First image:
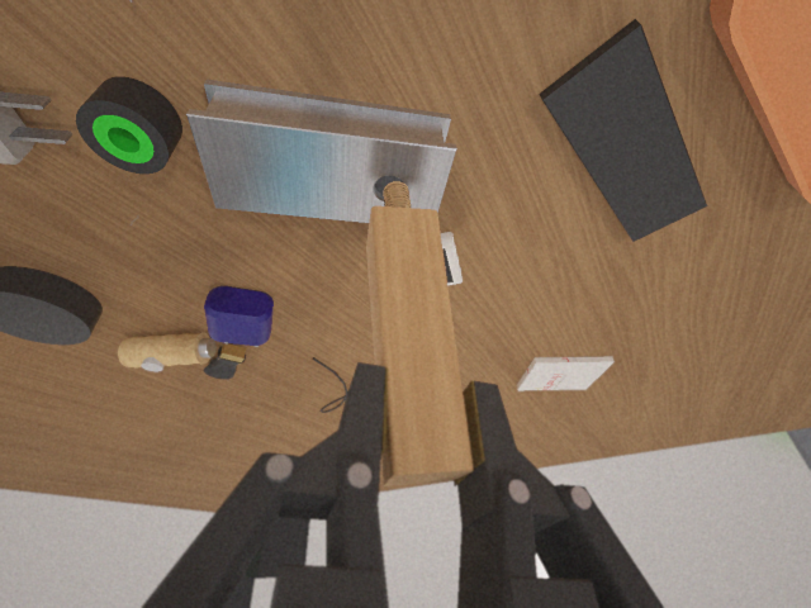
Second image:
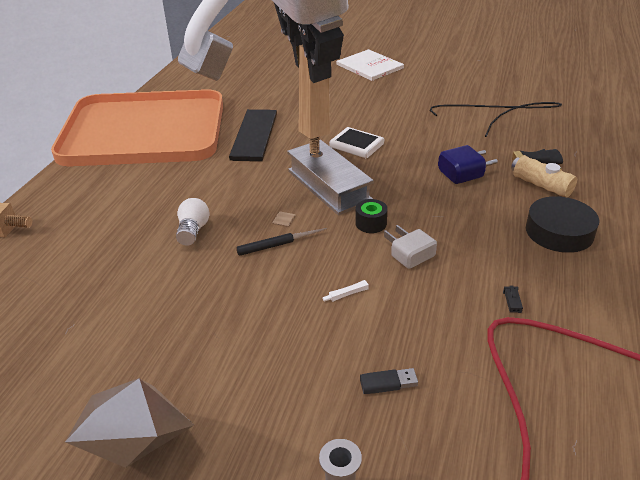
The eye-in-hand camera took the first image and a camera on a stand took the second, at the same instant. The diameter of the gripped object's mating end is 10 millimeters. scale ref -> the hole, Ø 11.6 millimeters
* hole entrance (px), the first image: (389, 189)
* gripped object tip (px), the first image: (396, 191)
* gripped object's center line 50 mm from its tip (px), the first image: (407, 301)
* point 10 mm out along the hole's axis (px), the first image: (389, 206)
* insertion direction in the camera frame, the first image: [-0.03, -0.81, 0.58]
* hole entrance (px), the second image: (316, 154)
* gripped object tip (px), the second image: (314, 151)
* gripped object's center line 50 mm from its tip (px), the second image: (314, 102)
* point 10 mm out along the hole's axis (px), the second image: (316, 144)
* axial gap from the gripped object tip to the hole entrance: 1.3 mm
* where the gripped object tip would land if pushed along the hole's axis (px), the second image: (314, 153)
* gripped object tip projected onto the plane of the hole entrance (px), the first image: (396, 188)

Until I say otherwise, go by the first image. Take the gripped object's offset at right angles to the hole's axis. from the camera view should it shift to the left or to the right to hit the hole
to the left

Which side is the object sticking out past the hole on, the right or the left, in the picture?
right

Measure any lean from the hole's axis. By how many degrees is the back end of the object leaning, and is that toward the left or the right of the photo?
3°, toward the right.

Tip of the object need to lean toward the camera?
No

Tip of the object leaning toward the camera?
Yes
